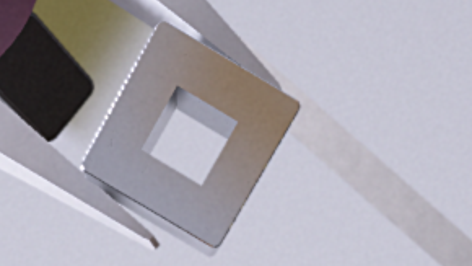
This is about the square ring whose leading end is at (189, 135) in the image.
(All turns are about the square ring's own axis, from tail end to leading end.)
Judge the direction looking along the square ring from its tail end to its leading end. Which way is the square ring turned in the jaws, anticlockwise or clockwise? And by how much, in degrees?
Clockwise, 12 degrees
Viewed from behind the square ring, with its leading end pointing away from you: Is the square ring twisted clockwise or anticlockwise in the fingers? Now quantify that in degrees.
Clockwise, 12 degrees
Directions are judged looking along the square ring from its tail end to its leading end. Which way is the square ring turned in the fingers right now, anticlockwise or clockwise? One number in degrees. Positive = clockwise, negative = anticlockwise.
12
